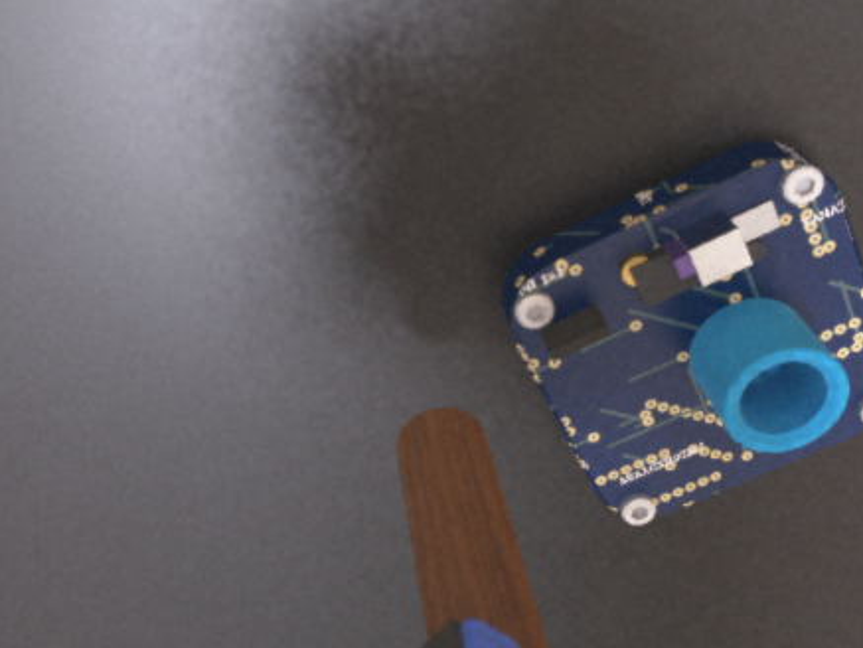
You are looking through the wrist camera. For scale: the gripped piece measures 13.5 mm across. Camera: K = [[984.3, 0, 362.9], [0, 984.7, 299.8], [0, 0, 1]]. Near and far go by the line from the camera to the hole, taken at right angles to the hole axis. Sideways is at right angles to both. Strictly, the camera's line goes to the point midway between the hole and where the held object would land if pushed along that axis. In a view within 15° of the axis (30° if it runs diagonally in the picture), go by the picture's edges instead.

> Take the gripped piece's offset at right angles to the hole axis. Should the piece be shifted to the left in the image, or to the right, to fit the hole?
It should be shifted to the right.

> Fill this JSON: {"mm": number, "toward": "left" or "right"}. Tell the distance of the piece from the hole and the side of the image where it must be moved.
{"mm": 50, "toward": "right"}

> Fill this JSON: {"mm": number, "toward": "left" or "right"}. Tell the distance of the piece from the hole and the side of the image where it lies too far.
{"mm": 50, "toward": "left"}

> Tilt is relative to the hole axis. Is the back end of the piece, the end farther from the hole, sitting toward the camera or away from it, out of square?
Away from it
